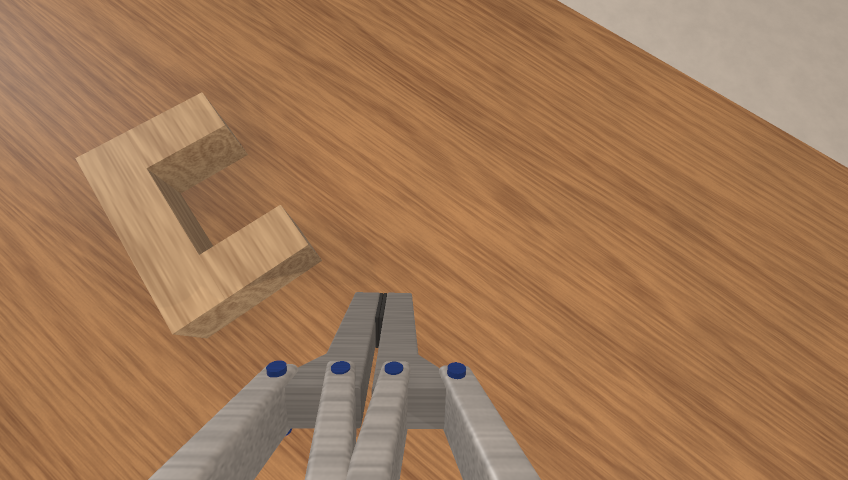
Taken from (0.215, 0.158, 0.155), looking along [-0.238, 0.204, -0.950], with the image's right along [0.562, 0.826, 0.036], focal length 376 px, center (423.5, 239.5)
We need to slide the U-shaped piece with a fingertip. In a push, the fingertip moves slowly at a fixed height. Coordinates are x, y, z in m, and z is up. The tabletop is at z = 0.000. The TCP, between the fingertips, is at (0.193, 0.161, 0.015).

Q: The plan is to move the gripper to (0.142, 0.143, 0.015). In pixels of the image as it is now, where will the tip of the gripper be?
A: (274, 223)

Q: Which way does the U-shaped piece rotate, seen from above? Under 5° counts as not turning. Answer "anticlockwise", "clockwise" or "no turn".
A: anticlockwise

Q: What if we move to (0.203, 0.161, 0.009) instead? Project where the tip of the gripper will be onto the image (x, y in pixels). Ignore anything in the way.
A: (399, 331)

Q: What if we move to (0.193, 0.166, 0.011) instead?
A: (394, 301)
